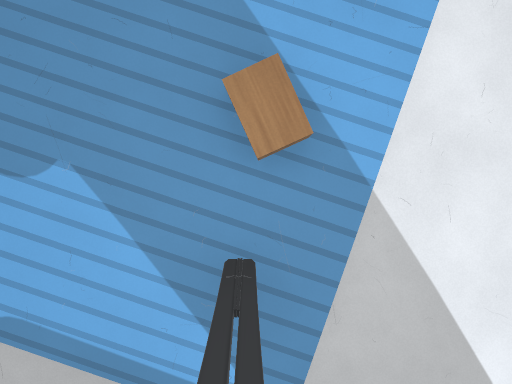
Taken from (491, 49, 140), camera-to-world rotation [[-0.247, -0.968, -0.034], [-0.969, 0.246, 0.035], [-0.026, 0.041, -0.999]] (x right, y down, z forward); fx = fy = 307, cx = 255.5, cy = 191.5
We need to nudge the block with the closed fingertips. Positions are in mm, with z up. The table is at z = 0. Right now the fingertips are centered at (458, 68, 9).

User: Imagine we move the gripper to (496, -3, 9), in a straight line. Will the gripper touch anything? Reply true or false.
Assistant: false

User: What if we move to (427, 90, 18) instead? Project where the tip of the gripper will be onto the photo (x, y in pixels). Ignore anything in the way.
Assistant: (204, 354)
